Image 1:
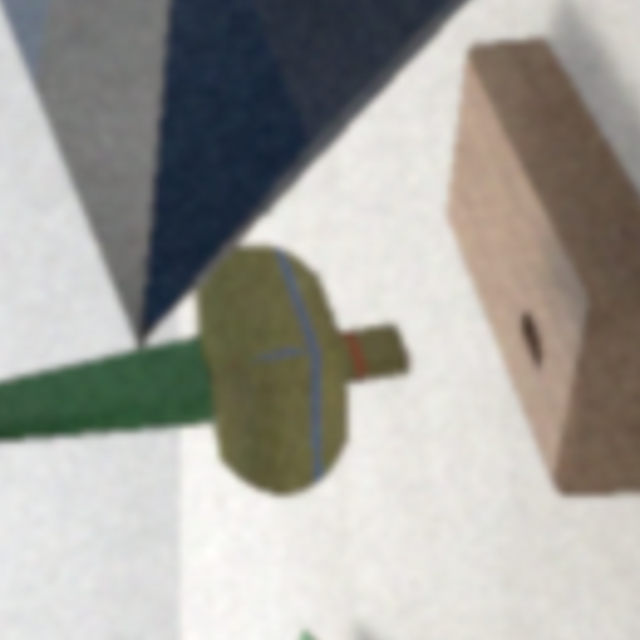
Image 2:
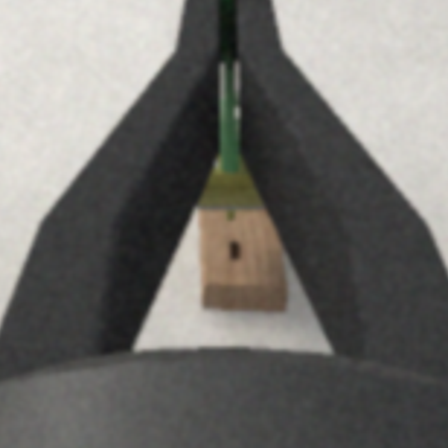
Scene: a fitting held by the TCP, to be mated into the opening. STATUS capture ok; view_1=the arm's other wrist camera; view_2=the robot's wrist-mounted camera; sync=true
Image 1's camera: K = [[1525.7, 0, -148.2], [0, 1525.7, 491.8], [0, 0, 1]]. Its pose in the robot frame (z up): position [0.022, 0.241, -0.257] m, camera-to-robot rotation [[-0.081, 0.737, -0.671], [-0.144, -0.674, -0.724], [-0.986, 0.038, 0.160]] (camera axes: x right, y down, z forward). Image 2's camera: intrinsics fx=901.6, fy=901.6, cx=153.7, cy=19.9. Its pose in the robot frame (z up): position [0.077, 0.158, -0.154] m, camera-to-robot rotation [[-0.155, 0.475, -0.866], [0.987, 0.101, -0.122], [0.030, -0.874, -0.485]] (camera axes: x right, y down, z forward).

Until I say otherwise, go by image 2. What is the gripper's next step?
Swing the fitting's rear end 4.2° to the right and 4.7° away from the viewer, pivoting on its tip. Roll it 2.6° anticlockwise, as seen from its rear end. Shift the fitting 1.7 mm to the right and 1.6 mm toward the viewer. Then slide it straight in.

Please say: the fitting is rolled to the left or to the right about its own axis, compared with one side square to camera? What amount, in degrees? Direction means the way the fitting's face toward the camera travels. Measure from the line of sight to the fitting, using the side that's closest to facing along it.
Unclear from this view: somewhere between 8.0° left and 28.0° right. A closer look or another angle would help.
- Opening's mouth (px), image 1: [532, 338]
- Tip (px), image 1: [403, 348]
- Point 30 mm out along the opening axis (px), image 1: [136, 358]
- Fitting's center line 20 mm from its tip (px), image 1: [149, 388]
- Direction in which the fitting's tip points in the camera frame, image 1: [0.98, -0.15, -0.16]
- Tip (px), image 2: [230, 212]
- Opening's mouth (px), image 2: [235, 250]
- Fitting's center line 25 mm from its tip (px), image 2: [229, 120]
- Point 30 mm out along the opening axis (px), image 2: [246, 137]
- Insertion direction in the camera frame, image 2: [-0.03, 0.87, 0.48]
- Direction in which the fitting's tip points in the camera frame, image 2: [0.05, 0.84, 0.55]
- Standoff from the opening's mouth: 9.1 mm
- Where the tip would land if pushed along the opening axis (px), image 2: [227, 244]
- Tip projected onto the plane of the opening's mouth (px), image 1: [523, 341]
